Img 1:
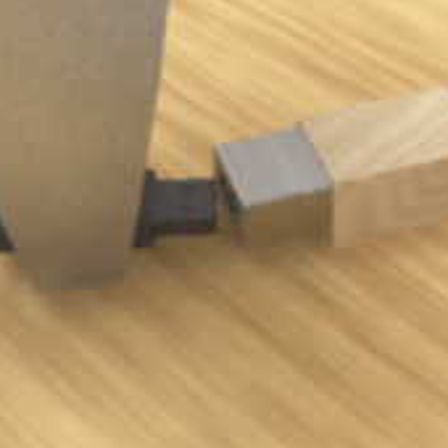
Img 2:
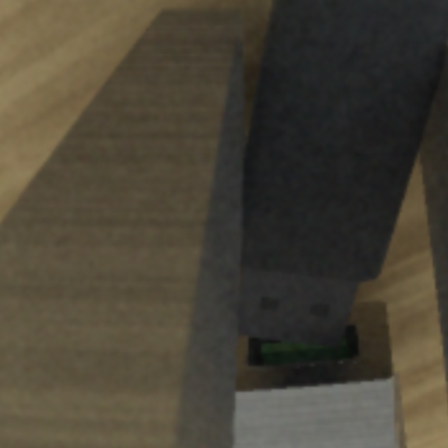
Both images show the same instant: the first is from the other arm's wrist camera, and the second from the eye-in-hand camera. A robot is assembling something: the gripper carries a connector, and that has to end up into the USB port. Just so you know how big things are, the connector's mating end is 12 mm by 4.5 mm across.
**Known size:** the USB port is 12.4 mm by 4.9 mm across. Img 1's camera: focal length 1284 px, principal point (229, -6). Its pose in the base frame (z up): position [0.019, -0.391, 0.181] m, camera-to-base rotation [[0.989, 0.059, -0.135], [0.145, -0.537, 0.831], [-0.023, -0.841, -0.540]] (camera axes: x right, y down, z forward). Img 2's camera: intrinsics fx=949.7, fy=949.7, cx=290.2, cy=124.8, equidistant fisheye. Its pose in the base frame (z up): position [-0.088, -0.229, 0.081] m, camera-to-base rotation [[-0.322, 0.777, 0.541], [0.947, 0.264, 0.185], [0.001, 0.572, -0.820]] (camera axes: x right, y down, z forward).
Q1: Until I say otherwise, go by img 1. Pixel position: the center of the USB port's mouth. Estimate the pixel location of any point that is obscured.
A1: (228, 196)

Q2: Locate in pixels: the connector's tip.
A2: (216, 205)

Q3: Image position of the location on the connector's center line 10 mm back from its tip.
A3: (165, 207)

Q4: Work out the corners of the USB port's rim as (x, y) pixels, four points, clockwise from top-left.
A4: (218, 167), (237, 207), (238, 226), (219, 186)

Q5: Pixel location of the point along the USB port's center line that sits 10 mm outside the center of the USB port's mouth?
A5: (179, 207)

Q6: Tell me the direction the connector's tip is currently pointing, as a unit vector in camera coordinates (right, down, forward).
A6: [1.00, -0.04, -0.01]

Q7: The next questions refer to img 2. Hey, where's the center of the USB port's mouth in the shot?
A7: (302, 346)

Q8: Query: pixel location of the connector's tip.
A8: (285, 328)

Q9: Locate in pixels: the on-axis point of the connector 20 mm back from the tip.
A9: (319, 187)

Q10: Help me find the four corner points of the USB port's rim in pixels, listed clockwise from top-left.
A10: (248, 334), (357, 324), (359, 357), (247, 367)

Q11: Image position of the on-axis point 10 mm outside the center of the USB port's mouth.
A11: (291, 283)

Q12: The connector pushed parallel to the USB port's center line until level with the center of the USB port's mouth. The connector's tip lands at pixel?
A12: (289, 345)

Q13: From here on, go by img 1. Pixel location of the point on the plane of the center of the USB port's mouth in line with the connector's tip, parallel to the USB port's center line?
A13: (230, 202)

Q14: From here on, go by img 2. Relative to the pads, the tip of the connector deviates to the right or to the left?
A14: left

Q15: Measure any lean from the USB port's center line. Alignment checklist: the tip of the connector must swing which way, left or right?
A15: right

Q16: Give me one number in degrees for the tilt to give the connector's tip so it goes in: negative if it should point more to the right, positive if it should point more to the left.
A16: -17°

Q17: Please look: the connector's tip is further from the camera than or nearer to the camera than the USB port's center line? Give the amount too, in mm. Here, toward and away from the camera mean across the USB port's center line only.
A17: 0.5 mm further

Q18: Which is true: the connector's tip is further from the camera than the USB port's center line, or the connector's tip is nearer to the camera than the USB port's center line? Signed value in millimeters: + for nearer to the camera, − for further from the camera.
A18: -0.5

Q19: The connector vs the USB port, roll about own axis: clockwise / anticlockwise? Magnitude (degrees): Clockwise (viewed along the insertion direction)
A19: 0°
